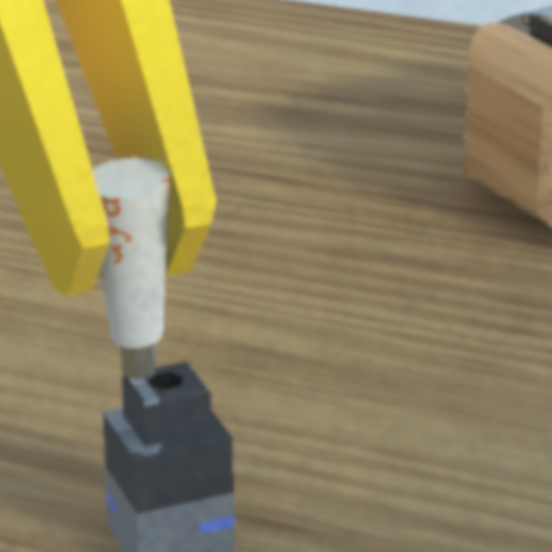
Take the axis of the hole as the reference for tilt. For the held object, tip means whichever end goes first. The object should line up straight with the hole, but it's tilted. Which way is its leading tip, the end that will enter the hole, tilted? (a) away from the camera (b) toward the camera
a

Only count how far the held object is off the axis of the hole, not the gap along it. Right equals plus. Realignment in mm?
3 mm

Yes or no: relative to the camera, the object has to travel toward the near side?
No

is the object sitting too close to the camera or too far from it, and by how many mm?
too close to the camera, 2 mm
